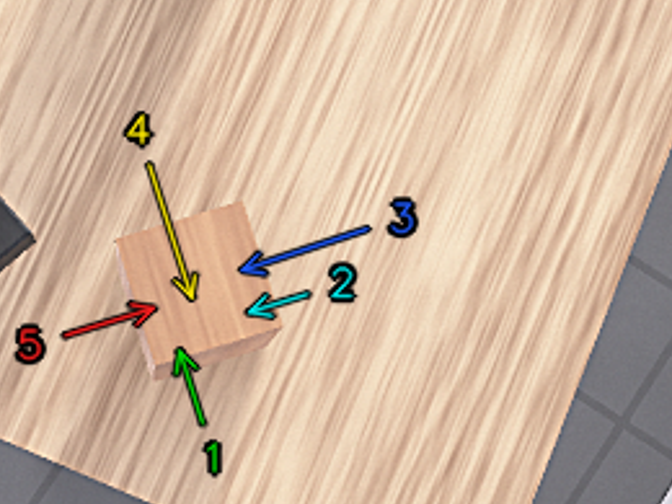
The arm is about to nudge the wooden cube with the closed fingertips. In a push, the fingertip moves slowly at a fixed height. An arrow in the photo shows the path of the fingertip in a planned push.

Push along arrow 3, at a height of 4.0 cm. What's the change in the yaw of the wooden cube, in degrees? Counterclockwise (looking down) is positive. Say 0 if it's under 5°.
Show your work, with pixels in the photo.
The push goes from (367, 228) to (242, 270).
In the photo, it goes mostly left.
The center of mass is at (195, 296). Projected to the push's height, it's at (198, 285).
The push's line passes through the center of mass.
Pushing left, through the center of mass, slides it with almost no turn.
Answer: 0
